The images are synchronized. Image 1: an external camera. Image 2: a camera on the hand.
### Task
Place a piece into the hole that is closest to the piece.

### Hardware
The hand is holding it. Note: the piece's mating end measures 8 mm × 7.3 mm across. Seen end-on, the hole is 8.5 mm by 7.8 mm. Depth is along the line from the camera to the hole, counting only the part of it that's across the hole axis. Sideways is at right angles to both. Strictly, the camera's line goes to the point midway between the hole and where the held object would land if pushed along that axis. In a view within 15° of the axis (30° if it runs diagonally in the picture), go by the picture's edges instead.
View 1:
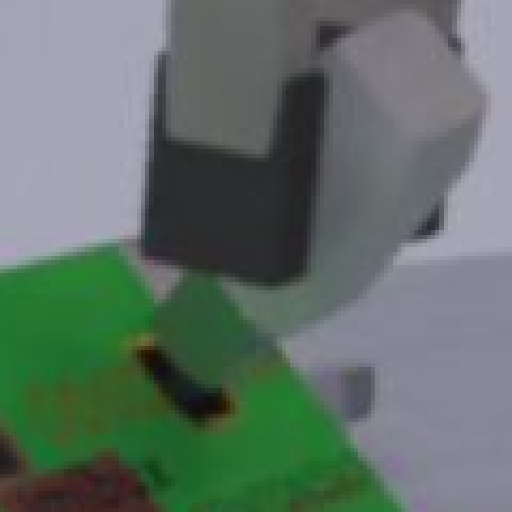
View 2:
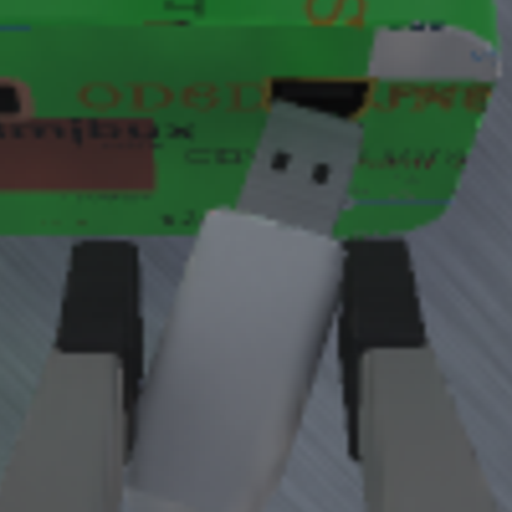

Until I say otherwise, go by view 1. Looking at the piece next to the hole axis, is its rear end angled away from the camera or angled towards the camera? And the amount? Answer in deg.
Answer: towards, 18 degrees
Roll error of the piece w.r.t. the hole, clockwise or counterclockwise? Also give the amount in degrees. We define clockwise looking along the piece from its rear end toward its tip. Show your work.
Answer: Across its tip, its midline runs from [176, 309] to [234, 380]
Matched to the hole, that would run from [177, 308] to [233, 380]
So it's rolled about 2° counterclockwise
So: counterclockwise, 2 degrees
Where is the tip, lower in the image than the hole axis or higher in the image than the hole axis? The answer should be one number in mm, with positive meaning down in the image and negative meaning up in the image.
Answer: -1.0
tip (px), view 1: [205, 344]
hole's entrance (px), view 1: [186, 380]
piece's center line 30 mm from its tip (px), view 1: [377, 123]
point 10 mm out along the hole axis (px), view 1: [266, 302]
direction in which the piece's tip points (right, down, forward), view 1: [-0.46, 0.49, 0.74]
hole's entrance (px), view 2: [317, 100]
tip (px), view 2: [318, 129]
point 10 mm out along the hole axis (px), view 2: [320, 204]
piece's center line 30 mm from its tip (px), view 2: [208, 447]
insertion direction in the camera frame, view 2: [-0.01, -0.92, 0.39]
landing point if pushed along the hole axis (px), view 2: [317, 95]
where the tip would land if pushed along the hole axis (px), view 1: [178, 370]
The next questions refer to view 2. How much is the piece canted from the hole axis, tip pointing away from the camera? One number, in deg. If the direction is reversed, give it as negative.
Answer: 3
